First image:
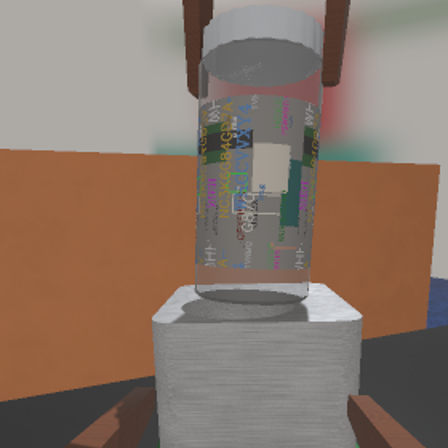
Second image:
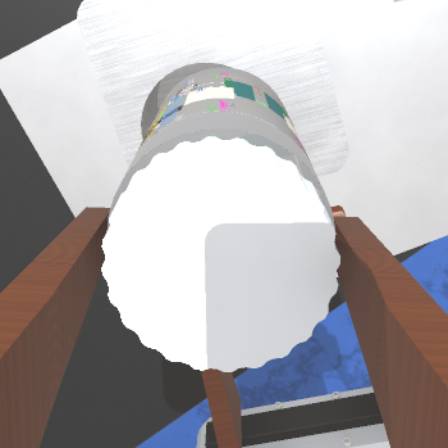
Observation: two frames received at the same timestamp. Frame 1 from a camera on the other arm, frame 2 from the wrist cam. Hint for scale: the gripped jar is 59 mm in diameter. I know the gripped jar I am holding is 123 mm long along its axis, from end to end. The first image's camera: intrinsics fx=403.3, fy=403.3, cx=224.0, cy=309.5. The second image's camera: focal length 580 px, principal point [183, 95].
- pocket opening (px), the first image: [237, 305]
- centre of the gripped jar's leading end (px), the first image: [250, 296]
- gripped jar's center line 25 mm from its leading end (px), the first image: [252, 248]
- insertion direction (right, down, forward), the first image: [0.03, 0.97, 0.22]
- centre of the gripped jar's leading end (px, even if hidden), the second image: [222, 132]
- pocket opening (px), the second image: [206, 128]
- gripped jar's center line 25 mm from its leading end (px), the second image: [221, 148]
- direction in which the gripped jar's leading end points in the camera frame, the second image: [0.07, -0.19, 0.98]
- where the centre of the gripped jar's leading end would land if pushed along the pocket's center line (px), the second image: [222, 129]
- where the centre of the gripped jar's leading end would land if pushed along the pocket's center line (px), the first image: [250, 306]
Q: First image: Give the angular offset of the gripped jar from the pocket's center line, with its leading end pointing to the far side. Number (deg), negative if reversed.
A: -2.5
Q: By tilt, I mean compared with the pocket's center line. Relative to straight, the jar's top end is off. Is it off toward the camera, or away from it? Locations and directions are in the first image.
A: away
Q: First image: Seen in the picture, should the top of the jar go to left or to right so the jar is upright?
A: left
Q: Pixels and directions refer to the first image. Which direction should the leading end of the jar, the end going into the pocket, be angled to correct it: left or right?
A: right
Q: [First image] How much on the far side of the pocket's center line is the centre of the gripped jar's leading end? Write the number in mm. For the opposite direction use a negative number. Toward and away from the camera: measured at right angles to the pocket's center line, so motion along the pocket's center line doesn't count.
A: -2.3
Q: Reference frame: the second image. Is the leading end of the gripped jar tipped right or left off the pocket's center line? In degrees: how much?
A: 1.8° left
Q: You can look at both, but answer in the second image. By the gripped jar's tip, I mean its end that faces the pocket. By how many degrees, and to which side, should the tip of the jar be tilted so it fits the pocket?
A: 1.8° to the right
